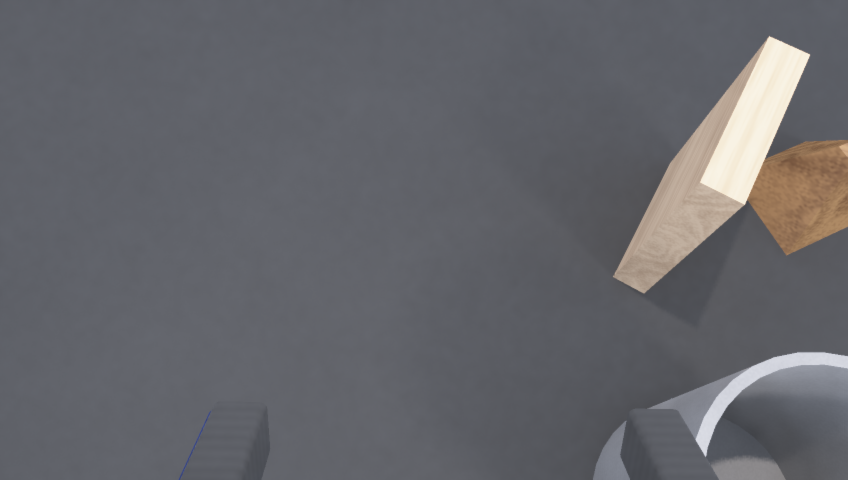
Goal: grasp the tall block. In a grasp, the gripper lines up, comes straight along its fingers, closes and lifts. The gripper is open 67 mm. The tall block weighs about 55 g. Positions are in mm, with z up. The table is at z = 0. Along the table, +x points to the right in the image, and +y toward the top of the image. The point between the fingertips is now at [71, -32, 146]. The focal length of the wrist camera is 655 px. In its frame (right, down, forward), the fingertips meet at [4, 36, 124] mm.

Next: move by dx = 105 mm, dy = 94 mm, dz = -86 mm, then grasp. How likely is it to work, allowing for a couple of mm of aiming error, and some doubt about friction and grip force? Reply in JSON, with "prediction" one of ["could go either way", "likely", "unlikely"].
{"prediction": "likely"}

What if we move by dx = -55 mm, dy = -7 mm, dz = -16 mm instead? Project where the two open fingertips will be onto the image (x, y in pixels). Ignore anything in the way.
[9, 470] and [339, 475]

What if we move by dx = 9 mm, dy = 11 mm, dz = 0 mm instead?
[319, 370] and [661, 376]

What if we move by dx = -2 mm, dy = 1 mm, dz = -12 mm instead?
[272, 429] and [596, 435]

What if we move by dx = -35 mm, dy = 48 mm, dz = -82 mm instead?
[221, 305] and [425, 309]
